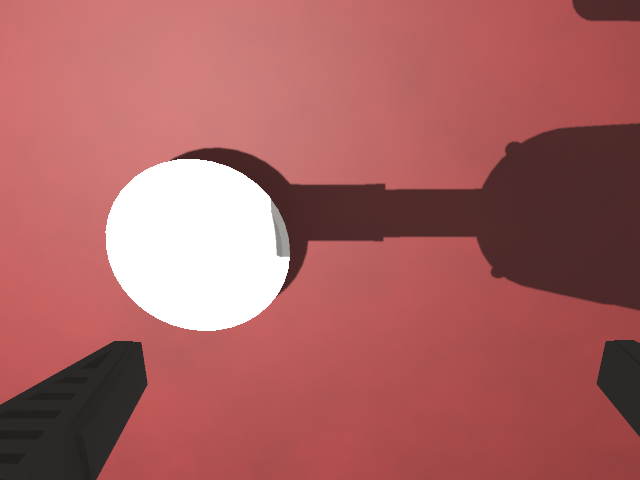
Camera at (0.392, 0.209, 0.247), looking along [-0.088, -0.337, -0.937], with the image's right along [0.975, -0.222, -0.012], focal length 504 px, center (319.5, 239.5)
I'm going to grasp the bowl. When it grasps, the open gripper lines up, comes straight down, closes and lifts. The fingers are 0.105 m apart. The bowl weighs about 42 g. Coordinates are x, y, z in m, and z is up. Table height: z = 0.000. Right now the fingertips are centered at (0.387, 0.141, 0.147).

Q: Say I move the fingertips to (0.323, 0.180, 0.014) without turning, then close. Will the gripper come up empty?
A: Yes
